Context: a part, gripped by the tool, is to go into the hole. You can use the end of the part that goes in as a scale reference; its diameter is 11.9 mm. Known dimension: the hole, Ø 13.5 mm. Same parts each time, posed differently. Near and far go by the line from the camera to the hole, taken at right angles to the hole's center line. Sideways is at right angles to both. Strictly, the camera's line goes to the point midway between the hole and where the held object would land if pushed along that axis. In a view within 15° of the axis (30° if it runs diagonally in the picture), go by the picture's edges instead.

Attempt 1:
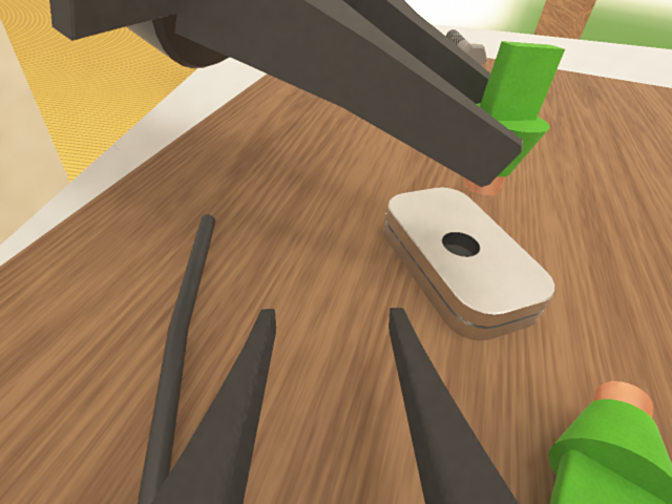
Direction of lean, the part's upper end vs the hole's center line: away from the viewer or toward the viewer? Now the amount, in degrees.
away, 6 degrees

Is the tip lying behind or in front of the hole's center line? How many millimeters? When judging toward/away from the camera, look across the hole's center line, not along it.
behind, 8.6 mm

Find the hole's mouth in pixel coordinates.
(460,243)

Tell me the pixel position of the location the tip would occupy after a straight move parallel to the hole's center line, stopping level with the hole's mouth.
(465,230)

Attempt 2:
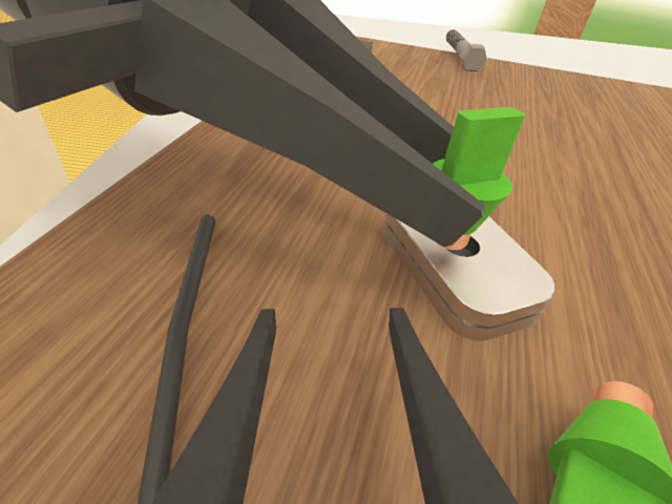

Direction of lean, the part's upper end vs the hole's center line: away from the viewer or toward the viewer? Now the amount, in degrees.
away, 2 degrees

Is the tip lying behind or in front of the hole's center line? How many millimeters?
in front, 5.1 mm

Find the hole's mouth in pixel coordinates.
(460,243)

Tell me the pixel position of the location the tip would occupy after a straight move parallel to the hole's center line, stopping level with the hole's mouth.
(446,248)

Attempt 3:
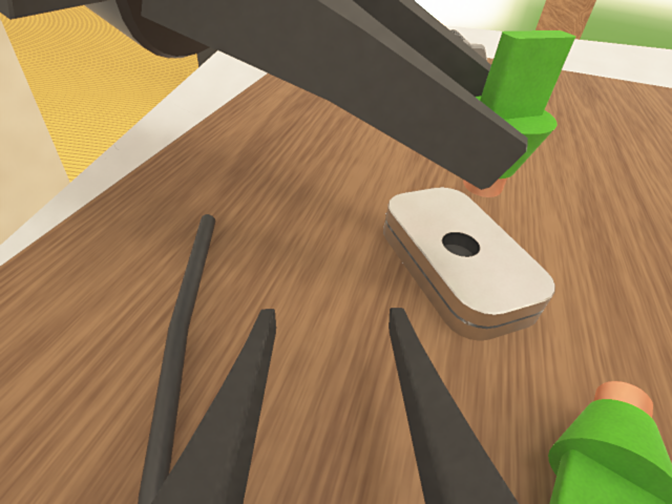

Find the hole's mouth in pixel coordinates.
(460,243)

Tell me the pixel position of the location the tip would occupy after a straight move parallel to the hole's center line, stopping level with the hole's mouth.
(461,244)

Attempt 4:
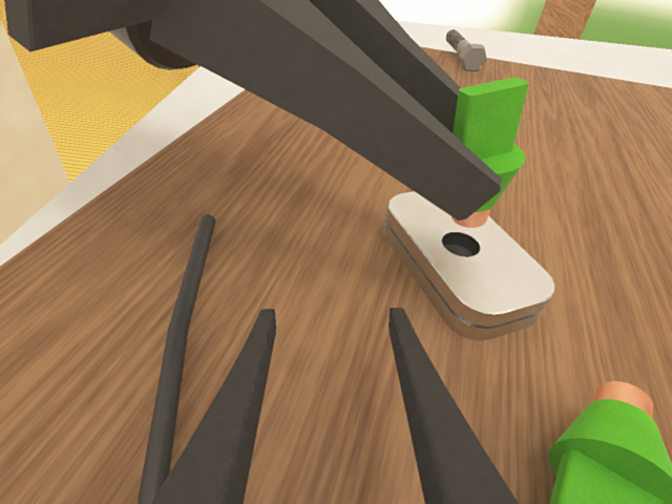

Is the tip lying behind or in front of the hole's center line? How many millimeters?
behind, 1.7 mm

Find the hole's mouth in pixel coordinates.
(460,243)

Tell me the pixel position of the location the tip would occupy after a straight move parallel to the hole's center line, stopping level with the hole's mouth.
(460,240)

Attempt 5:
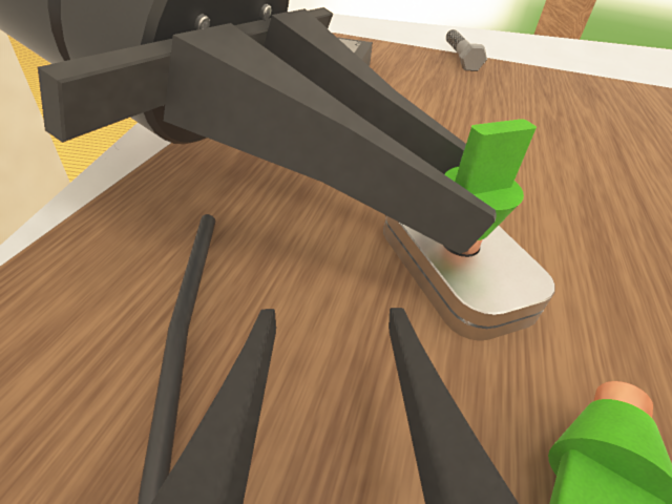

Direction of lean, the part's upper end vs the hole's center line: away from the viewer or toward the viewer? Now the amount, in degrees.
toward, 1 degree

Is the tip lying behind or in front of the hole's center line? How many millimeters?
behind, 0.2 mm

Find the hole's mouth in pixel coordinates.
(460,243)

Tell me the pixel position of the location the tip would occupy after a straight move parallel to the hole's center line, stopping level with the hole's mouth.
(461,243)

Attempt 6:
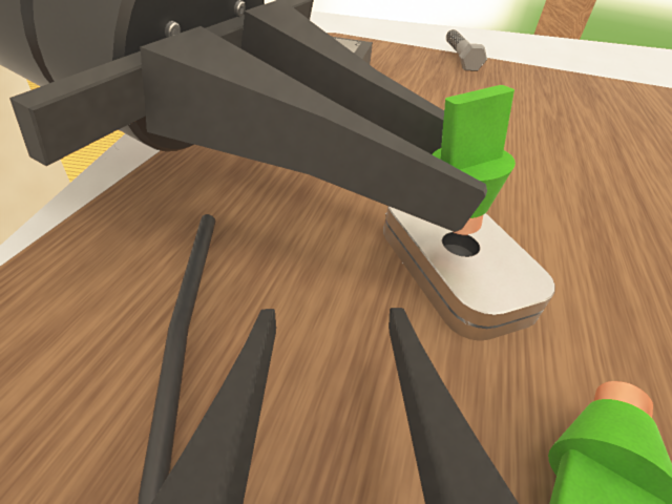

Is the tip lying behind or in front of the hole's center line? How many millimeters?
0.0 mm

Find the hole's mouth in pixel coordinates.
(460,243)

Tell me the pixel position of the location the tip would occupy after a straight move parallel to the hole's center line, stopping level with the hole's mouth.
(456,242)

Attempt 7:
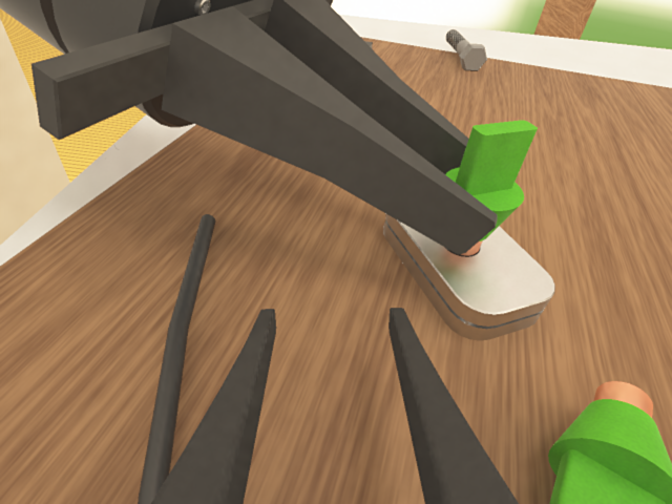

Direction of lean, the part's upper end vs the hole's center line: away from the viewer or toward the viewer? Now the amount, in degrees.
0 degrees

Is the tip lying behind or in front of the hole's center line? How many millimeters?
in front, 0.4 mm

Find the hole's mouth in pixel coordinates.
(460,243)

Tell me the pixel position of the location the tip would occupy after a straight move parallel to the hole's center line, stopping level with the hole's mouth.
(461,244)

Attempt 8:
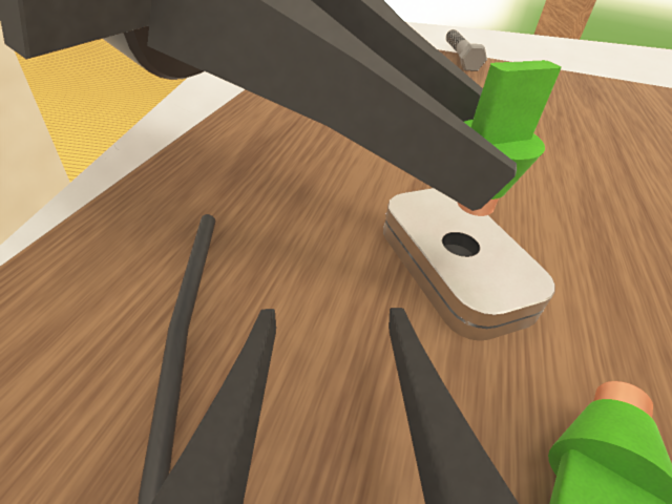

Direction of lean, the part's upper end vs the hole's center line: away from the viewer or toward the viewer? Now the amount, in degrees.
0 degrees

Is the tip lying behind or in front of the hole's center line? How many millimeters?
0.0 mm

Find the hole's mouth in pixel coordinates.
(460,243)

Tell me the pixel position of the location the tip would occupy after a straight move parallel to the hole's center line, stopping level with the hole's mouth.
(460,243)
